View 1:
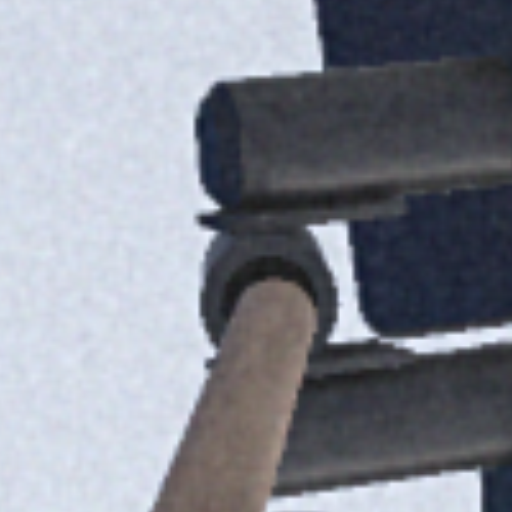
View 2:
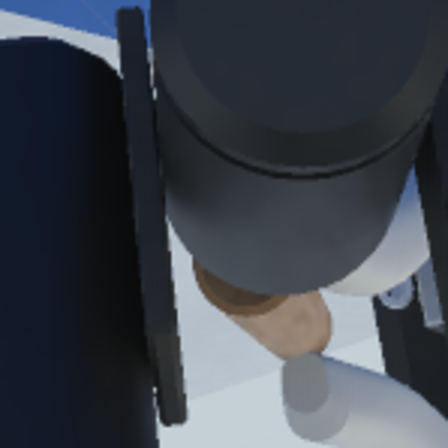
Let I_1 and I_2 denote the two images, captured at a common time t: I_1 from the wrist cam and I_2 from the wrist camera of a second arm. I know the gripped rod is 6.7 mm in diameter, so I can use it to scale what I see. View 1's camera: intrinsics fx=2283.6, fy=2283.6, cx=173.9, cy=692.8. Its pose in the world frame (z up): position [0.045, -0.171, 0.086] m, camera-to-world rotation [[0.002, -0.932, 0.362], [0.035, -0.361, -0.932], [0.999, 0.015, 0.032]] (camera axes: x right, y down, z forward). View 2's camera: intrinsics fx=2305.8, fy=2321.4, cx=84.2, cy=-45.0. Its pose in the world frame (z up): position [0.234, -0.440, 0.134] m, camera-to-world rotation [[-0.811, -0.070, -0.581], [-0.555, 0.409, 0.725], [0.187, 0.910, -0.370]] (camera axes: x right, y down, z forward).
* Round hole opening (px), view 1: (269, 305)
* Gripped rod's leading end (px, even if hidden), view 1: (275, 318)
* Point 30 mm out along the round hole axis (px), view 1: (277, 350)
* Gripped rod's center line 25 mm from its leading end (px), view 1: (248, 397)
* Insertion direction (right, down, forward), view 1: [0.02, -0.28, 0.96]
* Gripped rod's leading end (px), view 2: (245, 261)
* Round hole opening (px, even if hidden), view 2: (279, 176)
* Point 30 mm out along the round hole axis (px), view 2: (264, 284)
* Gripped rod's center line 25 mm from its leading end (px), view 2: (268, 290)
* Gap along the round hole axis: 21 mm
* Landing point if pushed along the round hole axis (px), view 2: (252, 181)
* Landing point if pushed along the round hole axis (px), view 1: (269, 289)
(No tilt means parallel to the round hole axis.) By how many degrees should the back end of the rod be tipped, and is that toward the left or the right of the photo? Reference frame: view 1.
6°, toward the right.
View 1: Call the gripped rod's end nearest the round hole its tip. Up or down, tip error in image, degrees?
Up 6°
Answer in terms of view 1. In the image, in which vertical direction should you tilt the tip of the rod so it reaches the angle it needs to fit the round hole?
Down
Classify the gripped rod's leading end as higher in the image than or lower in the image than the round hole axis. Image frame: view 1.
Higher
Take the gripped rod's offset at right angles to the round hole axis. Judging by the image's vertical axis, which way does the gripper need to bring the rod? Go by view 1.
Down
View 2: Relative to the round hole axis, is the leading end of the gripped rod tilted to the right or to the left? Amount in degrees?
Left, 5°
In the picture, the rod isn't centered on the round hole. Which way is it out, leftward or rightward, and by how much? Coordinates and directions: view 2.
Leftward, 1 mm
